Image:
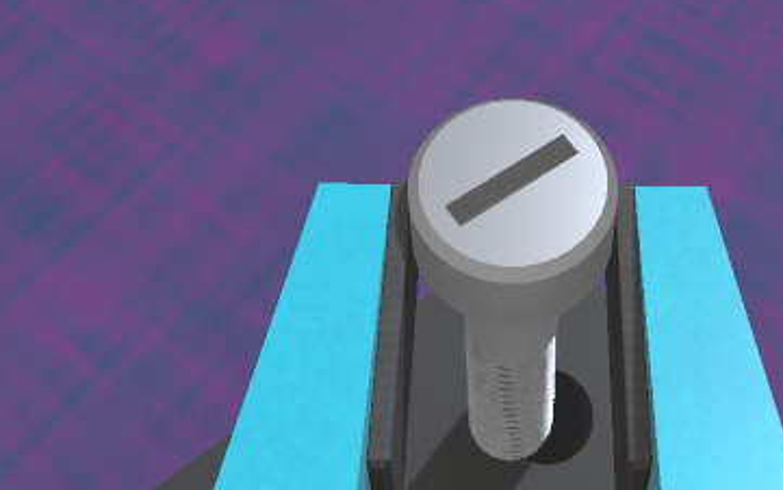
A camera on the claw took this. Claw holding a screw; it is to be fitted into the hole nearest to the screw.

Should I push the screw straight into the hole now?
Not yet. Shift the screw 4 mm right and 1 mm to the far side. Then guide it straight in.
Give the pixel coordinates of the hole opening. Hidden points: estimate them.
(546, 415)
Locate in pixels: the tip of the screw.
(510, 418)
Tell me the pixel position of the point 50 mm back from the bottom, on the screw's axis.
(513, 184)
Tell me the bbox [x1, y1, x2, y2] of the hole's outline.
[498, 368, 593, 464]
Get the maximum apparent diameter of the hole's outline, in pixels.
96 px
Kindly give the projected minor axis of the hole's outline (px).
94 px
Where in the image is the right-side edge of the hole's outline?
(593, 417)
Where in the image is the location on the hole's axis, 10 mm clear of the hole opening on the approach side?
(548, 377)
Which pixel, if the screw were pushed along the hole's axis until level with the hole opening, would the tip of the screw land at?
(510, 419)
